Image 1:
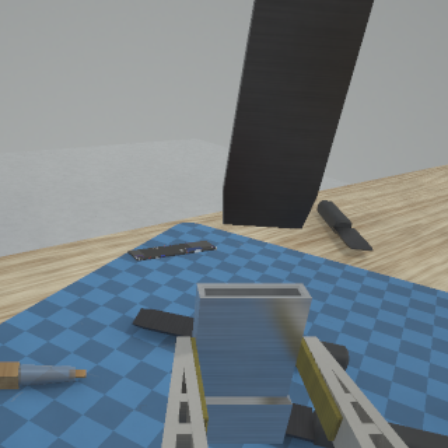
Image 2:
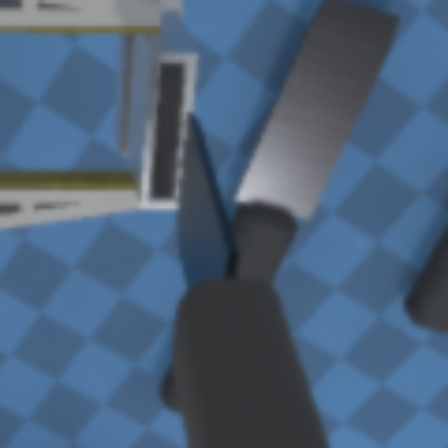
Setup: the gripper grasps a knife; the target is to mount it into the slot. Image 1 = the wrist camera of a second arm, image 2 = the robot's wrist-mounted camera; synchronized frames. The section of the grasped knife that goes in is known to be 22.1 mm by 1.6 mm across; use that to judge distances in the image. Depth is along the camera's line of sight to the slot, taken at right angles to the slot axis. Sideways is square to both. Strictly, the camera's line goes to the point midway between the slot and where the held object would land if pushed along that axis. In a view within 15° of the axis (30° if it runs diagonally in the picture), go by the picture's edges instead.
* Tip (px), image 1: x=262, y=226
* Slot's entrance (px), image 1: x=252, y=290
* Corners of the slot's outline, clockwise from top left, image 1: x=204, y=286, x=297, y=286, x=302, y=294, x=206, y=294
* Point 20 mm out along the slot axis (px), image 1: x=264, y=216
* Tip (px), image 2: x=183, y=166
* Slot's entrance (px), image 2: x=167, y=134
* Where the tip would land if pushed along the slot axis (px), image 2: x=172, y=134
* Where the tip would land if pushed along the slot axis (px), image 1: x=252, y=288
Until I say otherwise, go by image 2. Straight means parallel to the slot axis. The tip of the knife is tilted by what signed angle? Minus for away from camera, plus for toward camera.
+3°
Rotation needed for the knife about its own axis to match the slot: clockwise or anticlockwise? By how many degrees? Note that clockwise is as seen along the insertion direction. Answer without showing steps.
0°
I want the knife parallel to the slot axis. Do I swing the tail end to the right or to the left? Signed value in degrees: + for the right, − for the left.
2
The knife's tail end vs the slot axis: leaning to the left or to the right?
Left
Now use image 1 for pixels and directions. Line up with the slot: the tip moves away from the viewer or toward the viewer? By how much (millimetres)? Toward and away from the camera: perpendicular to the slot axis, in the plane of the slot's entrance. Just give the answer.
0.9 mm toward
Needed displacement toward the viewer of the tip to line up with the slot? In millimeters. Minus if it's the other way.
0.9
